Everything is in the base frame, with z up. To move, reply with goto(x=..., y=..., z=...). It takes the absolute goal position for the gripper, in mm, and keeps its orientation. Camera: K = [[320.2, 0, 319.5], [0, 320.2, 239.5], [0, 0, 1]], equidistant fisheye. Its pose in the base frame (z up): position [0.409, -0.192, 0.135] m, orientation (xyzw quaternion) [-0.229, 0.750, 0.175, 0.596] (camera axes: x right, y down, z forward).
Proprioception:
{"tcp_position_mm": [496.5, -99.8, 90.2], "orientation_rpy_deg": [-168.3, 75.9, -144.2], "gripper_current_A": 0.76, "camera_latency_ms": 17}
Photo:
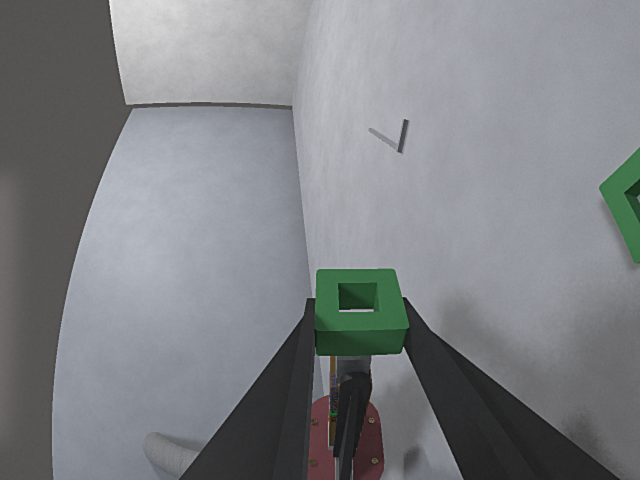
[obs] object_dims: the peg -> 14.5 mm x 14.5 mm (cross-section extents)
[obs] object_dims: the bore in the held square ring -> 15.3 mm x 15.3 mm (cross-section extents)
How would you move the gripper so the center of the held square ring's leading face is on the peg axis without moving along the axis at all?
goto(x=496.6, y=-99.8, z=90.4)
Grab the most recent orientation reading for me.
[-168.3, 75.9, -144.2]
